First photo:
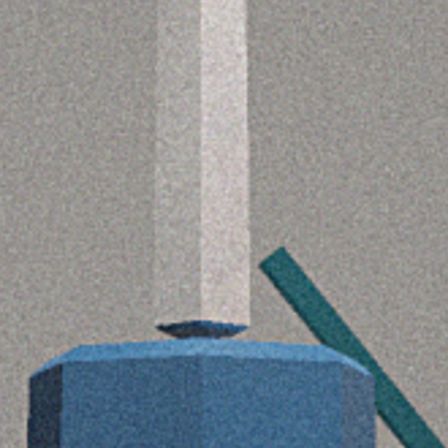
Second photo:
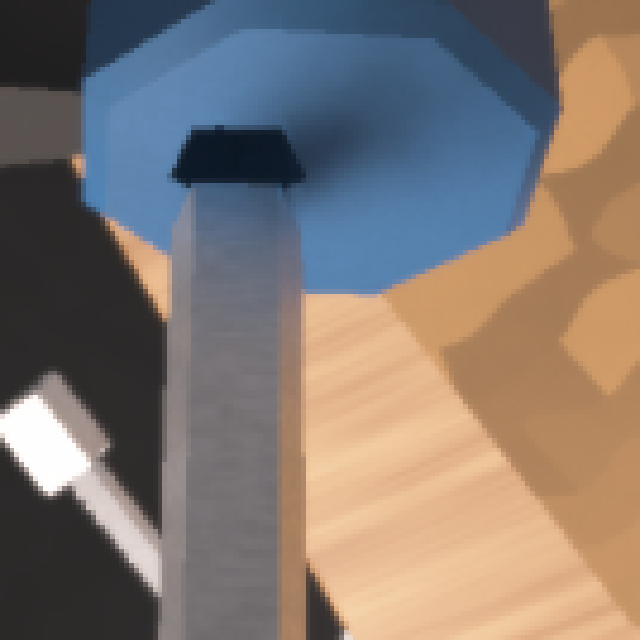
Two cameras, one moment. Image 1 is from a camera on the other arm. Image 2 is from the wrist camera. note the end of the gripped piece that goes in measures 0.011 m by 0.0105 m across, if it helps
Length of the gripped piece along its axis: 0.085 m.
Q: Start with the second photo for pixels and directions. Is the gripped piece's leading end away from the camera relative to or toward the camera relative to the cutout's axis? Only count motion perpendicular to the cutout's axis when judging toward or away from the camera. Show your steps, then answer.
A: The second photo: leading end at [236, 212], cutout at [237, 164]
The first photo: leading end at [201, 333], cutout at [173, 355]
Let g be the gap along the axis, d the offset away from the second photo's camera, and s the offset to the right in the second photo
s ≈ 0.0 mm
In the second photo it looks 4.0 mm out along the axis: 0.79 g + 0.62 d = 4.0
In the first photo it looks 3.2 mm across the axis (right is positive): 0.94 d + 0.35 s = 3.2
Solving: g = 2.4 mm, d = 3.4 mm
Answer: Away

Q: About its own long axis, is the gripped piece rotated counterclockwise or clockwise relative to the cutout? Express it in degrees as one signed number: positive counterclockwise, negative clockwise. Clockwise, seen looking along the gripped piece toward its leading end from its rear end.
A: 0

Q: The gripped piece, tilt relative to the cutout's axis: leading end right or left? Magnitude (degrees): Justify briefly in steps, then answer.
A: Leading end at [236, 212]
30 mm back along its center line: [233, 536]
If it were straight, that would be at [233, 536]
The difference has a component of 0.0 px right
At about 13.28 px/mm, that's 0.0 / 13.28 = 0.0 mm
Its rear end leans asin(0.0 / 30) = 0° that way
Answer: 0 degrees
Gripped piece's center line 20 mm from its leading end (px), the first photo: [201, 168]
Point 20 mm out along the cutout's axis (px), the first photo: [174, 190]
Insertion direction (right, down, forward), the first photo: [0.00, 0.97, -0.25]
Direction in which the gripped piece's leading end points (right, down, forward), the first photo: [0.00, 0.97, -0.25]
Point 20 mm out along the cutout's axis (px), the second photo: [235, 370]
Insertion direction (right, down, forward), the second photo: [0.00, -0.86, 0.50]
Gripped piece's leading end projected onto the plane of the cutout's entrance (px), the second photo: [236, 189]
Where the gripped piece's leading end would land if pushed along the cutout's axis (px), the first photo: [201, 353]

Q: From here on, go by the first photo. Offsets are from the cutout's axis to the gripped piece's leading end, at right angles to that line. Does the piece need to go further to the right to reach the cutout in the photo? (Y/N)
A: N

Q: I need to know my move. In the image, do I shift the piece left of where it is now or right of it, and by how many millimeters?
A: Left of it, 3.3 mm
